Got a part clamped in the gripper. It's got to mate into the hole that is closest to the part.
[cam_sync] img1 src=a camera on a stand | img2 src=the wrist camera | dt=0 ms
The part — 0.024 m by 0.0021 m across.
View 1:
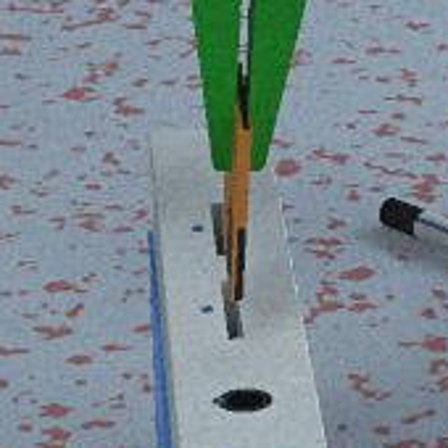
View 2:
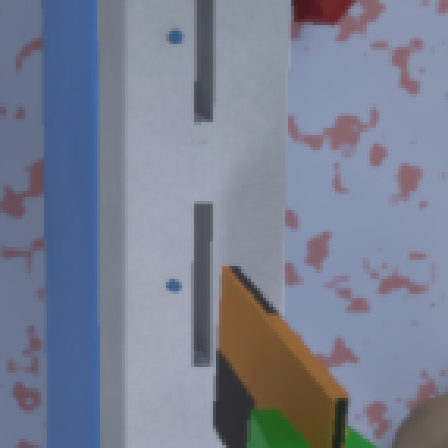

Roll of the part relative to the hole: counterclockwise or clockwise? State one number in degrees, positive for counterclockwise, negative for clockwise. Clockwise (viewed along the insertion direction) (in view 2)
0

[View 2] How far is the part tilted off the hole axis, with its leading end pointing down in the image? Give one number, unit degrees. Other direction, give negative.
-8

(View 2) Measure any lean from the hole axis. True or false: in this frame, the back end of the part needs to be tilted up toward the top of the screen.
True

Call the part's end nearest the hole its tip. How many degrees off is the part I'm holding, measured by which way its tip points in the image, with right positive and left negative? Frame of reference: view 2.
-4°

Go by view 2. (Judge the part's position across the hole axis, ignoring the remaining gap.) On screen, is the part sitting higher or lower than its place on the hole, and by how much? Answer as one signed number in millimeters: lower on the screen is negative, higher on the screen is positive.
-5.2 mm

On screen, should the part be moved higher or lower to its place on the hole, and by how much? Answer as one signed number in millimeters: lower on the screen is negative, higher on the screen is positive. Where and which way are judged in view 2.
+5.2 mm
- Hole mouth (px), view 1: (231, 309)
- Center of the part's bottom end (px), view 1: (232, 263)
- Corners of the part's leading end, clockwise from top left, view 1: (222, 227), (234, 227), (242, 300), (230, 300)
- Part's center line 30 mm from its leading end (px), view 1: (240, 106)
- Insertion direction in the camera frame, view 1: [-0.04, 0.91, 0.40]
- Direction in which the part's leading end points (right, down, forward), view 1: [-0.13, 0.85, 0.51]
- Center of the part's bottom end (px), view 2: (224, 347)
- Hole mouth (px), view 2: (202, 285)
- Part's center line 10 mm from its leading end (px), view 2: (252, 386)
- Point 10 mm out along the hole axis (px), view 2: (222, 308)
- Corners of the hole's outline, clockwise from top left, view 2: (193, 202), (212, 202), (210, 365), (192, 366)
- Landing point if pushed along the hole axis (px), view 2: (202, 319)
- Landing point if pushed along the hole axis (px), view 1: (234, 321)
